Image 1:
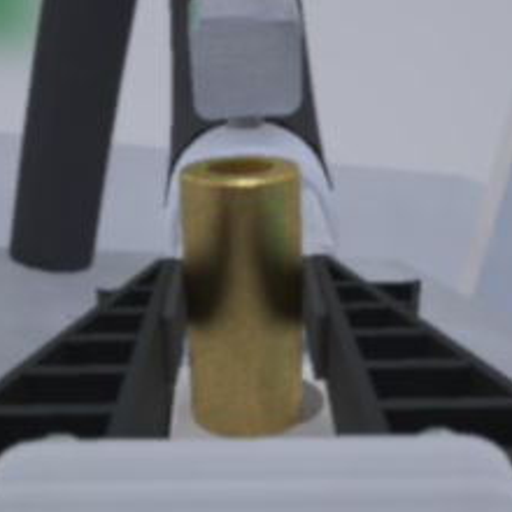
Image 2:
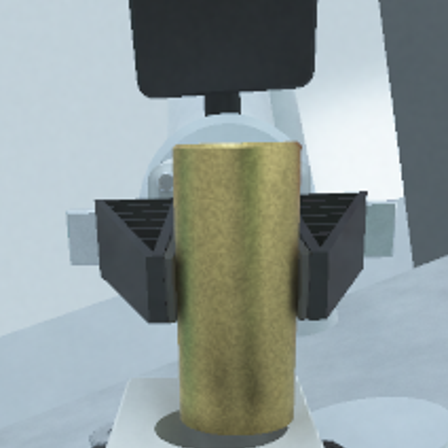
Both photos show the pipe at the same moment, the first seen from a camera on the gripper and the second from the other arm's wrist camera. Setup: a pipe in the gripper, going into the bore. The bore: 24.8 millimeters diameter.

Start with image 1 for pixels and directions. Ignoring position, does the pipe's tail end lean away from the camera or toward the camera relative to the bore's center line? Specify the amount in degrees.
0°
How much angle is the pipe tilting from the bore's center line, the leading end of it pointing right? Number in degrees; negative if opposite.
0
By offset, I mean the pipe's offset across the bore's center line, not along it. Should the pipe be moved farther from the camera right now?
Yes
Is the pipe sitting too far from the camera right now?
No
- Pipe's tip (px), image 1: (247, 409)
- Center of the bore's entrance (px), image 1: (262, 399)
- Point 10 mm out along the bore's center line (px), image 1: (261, 353)
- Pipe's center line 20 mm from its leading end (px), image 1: (244, 315)
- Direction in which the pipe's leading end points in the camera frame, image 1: [0.04, 0.94, 0.34]
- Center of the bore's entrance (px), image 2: (221, 425)
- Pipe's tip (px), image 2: (236, 415)
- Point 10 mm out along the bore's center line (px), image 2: (220, 373)
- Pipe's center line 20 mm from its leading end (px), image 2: (236, 311)
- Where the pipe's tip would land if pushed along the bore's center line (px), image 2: (236, 416)
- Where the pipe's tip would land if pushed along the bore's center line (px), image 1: (247, 411)
